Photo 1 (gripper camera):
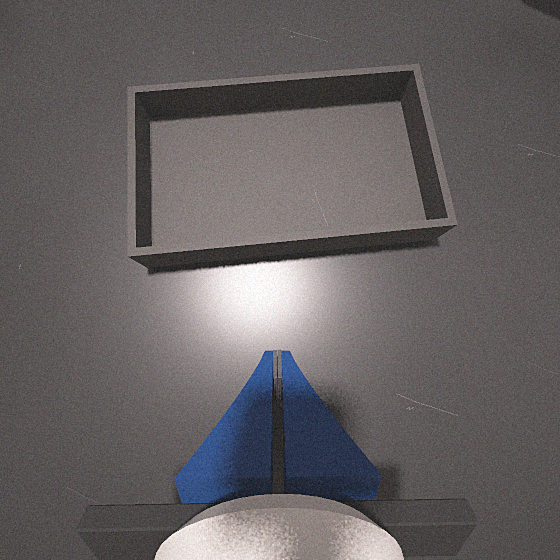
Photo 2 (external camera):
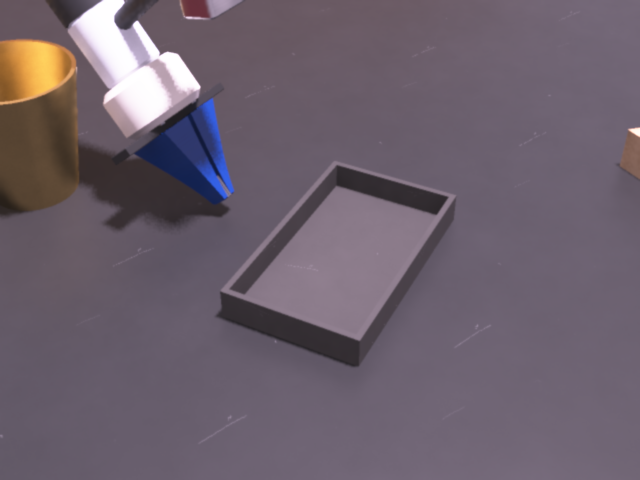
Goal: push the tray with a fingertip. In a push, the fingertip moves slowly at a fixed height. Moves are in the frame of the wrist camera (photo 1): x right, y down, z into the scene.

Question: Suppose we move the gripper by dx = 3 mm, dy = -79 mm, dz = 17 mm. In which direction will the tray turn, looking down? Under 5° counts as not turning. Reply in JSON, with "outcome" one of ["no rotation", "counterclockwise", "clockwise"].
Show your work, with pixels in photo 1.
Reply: The push goes from (277, 360) to (284, 204).
In photo 1, it goes mostly up.
The center of mass is at (284, 169). Projected to the push's height, it's at (284, 163).
The push's line passes through the center of mass.
Pushing up, through the center of mass, slides it with almost no turn.
Answer: {"outcome": "no rotation"}
